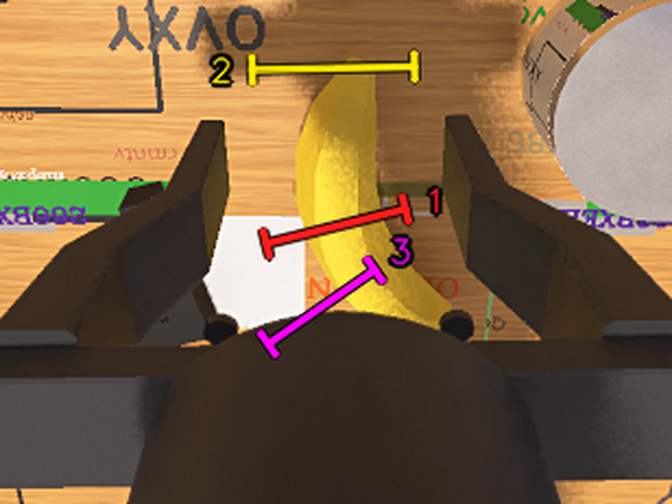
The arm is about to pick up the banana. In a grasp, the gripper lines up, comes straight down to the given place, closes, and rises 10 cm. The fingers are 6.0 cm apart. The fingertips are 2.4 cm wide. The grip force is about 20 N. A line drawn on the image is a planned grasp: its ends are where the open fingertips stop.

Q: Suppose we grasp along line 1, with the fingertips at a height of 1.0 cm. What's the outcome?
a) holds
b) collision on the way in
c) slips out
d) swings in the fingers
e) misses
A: a
